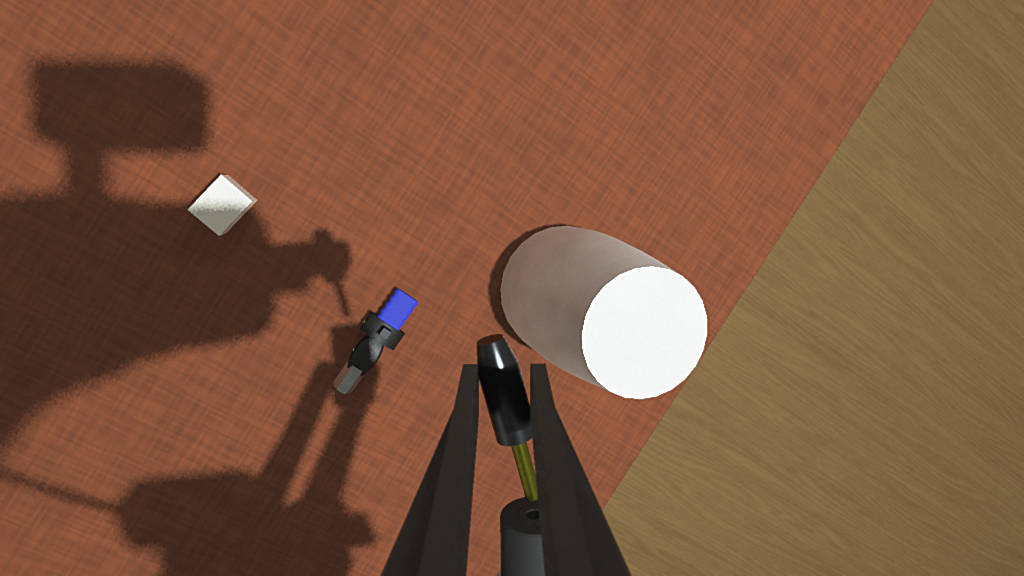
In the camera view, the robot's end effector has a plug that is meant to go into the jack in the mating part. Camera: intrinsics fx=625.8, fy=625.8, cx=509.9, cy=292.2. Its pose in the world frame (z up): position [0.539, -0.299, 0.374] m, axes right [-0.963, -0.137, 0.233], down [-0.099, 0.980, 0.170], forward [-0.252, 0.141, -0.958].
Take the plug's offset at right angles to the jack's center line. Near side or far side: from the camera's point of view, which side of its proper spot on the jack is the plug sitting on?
Far side
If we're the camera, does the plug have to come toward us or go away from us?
toward us
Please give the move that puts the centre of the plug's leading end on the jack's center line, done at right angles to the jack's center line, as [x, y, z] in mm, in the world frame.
[0.2, 0.1, 1.1]
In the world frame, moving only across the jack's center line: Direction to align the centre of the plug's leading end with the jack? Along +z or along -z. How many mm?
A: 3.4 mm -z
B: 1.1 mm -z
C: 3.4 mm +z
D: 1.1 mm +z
D
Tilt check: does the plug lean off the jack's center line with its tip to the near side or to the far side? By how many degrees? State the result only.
0.9° to the far side
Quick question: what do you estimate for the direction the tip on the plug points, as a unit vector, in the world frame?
[-0.39, 0.92, -0.01]
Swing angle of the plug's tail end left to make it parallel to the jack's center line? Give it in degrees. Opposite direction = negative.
-14.0
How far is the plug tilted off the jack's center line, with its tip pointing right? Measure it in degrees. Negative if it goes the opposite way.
14.0
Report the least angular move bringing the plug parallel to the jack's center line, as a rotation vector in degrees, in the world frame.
[-3, -1, -14]
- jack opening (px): (534, 514)
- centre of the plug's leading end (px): (533, 498)
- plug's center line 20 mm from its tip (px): (514, 428)
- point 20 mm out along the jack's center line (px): (534, 442)
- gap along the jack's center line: 4.0 mm
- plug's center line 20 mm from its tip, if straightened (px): (534, 425)
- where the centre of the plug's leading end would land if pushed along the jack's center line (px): (533, 511)
